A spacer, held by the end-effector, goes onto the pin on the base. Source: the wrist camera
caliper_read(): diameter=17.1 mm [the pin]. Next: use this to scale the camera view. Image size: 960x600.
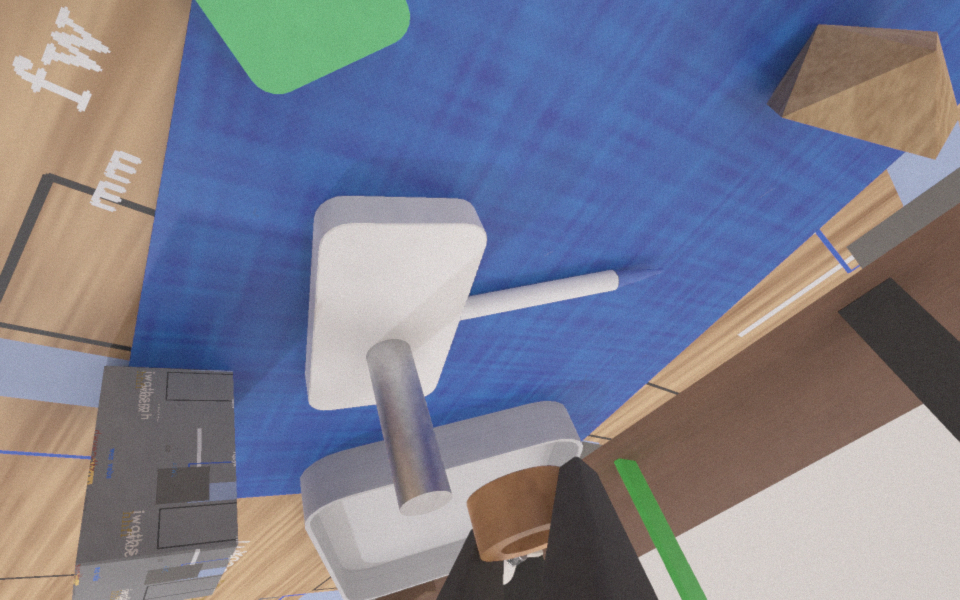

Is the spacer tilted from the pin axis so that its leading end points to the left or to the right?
Right

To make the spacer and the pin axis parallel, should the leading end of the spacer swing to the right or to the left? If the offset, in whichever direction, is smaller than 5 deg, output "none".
none

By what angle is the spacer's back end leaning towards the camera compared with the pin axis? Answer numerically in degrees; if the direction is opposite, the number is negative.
-3

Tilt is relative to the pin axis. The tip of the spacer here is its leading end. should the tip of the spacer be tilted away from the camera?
yes

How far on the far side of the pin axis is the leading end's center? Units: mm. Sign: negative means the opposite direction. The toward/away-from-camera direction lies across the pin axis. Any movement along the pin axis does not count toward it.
-23

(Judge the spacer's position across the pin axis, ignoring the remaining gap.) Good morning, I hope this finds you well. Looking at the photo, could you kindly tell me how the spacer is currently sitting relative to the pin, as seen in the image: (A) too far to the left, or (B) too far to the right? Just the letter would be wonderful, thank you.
B
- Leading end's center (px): (516, 487)
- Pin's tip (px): (426, 503)
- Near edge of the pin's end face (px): (421, 494)
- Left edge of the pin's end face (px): (400, 512)
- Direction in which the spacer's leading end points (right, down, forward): [-0.28, -0.77, 0.57]
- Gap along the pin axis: 12 mm
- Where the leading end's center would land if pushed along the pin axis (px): (501, 447)
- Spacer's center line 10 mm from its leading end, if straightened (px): (529, 523)
